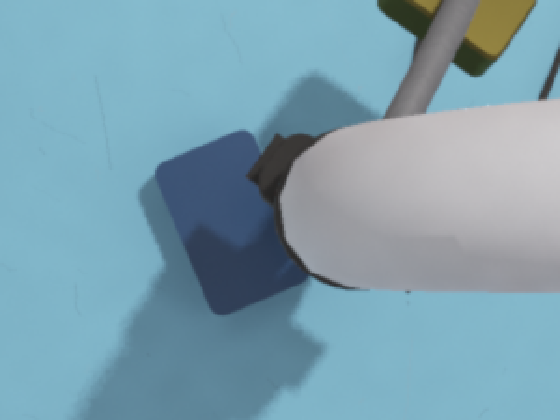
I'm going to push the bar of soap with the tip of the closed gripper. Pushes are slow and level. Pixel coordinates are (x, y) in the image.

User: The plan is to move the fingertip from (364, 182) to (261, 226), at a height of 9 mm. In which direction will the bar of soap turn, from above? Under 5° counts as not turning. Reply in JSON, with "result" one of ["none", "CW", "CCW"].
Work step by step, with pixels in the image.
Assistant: In the image, it goes mostly left.
The center of mass is at (232, 222).
The push's line passes below the center of mass.
Pushing left, below the center of mass, turns it clockwise.
Answer: {"result": "CW"}
